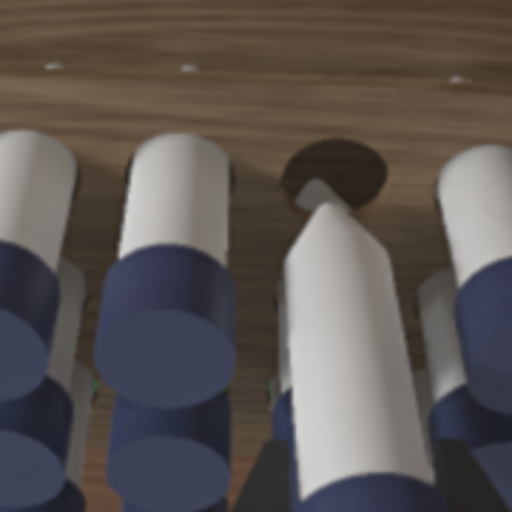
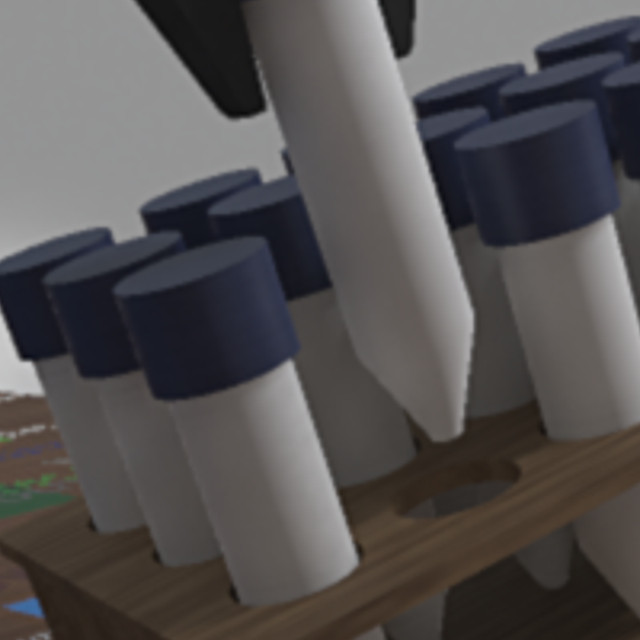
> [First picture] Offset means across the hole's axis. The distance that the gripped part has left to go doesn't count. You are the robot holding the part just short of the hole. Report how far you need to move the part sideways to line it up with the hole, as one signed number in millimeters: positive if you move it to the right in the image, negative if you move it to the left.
+2 mm
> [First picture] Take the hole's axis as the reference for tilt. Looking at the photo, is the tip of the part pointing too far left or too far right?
It's pointing too far left.
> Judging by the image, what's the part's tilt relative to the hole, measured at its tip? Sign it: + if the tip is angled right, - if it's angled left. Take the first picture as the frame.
-2°
